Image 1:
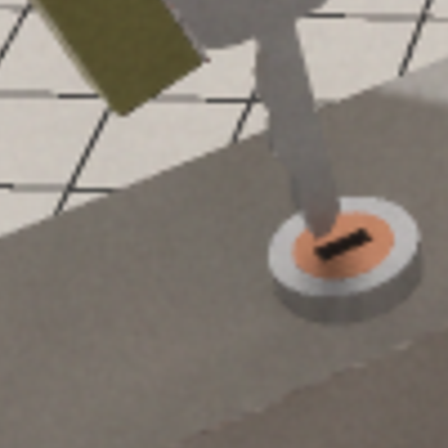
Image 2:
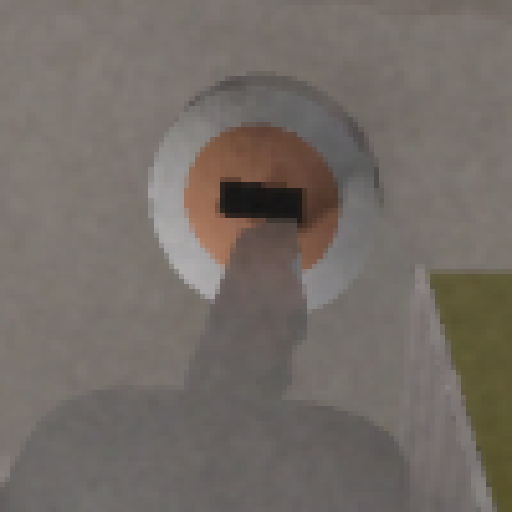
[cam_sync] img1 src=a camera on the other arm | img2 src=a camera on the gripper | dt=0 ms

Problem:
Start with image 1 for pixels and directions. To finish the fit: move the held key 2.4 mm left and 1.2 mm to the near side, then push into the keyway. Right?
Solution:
Not yet. That move goes the wrong way. Twist the held key 2.3° clockwise, as seen from its rear end. Move the held key 2.4 mm right and 1.2 mm to the near side. Then guide it straight in.
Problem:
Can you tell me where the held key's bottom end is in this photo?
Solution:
[318, 232]
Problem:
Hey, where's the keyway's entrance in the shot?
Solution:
[343, 245]
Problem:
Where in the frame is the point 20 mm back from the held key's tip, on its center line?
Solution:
[283, 98]
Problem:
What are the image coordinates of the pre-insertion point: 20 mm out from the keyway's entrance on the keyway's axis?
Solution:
[312, 114]
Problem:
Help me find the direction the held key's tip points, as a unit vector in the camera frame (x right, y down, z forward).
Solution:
[0.09, 0.74, 0.66]
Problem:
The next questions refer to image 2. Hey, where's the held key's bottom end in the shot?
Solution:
[284, 235]
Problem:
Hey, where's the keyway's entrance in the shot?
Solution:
[261, 201]
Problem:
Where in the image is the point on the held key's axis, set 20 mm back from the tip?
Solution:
[253, 346]
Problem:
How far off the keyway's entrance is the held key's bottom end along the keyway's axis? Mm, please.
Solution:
1.8 mm
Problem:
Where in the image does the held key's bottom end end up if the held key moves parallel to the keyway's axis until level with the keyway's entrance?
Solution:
[286, 228]
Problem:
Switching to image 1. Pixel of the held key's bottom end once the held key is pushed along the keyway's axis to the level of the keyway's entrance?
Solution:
[321, 243]
